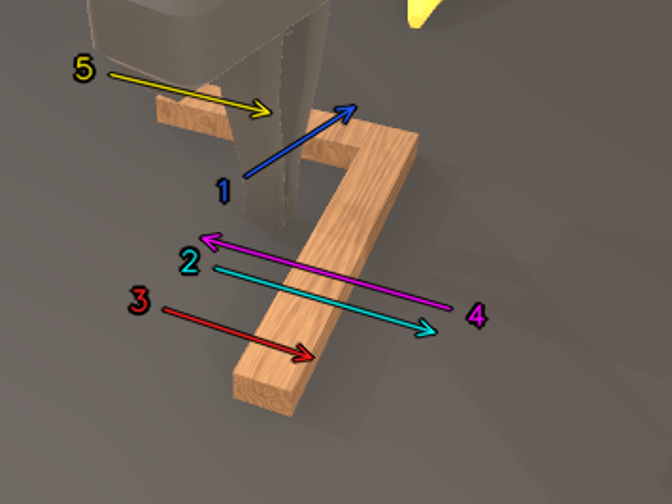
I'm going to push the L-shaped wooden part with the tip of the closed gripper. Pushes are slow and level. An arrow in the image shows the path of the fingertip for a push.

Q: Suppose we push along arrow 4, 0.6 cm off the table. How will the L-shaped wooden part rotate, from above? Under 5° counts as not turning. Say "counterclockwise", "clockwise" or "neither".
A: clockwise
